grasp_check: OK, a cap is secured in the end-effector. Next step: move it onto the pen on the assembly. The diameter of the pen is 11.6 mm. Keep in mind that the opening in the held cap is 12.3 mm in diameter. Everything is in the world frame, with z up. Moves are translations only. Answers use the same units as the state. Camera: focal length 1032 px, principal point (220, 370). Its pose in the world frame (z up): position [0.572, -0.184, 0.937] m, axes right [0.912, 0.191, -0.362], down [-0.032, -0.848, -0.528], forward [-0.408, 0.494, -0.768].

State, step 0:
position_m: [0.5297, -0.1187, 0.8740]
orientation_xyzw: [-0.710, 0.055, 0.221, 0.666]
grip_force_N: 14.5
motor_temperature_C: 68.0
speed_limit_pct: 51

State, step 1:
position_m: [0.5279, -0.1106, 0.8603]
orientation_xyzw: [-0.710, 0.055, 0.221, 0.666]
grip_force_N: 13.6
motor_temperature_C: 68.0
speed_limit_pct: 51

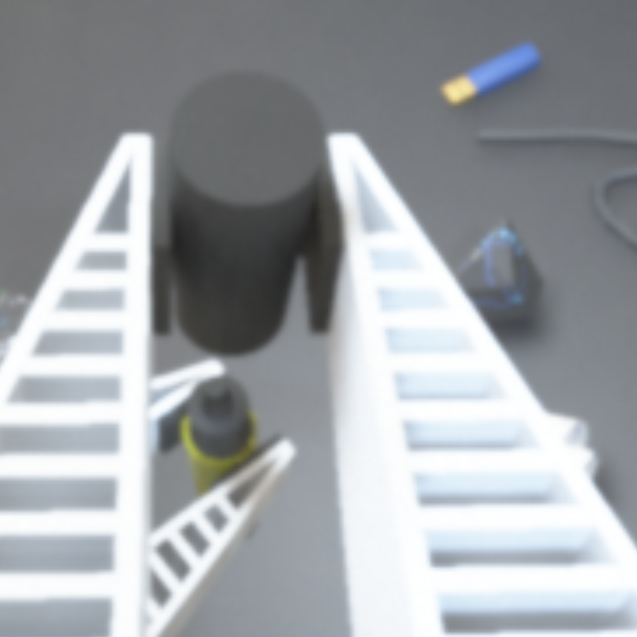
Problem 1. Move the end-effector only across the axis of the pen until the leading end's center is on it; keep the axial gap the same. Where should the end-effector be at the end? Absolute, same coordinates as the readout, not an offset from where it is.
[0.5252, -0.1121, 0.8611]
